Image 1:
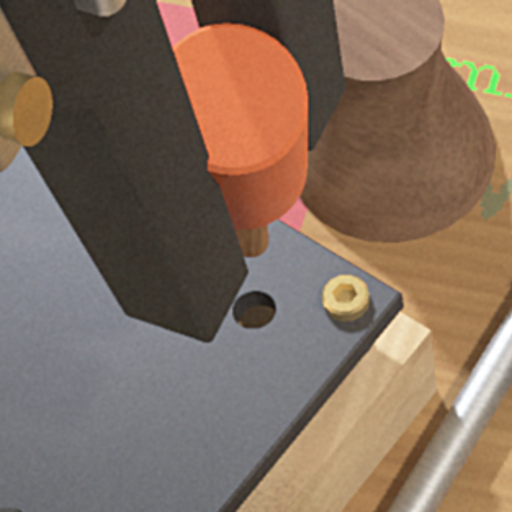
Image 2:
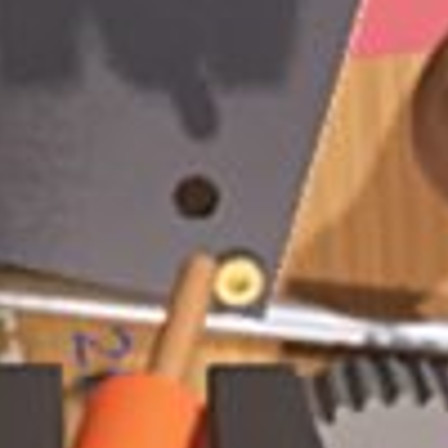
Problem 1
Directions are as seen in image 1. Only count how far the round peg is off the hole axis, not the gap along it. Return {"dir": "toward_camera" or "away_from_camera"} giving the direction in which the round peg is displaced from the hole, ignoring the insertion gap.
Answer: {"dir": "toward_camera"}

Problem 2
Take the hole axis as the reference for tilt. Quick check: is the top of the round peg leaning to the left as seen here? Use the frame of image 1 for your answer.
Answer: No.

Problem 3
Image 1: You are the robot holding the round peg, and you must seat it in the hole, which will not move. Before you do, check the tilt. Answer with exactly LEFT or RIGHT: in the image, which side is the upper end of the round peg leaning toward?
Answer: RIGHT

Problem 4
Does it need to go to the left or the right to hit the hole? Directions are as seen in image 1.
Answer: left

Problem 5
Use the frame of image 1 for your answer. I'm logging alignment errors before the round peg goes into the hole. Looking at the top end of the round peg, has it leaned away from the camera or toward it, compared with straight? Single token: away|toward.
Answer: toward

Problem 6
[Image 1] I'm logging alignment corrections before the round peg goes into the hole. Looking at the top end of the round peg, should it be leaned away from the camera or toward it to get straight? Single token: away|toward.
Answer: away

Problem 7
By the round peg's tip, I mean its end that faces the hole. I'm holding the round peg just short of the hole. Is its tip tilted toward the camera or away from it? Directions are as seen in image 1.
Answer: Away from the camera.
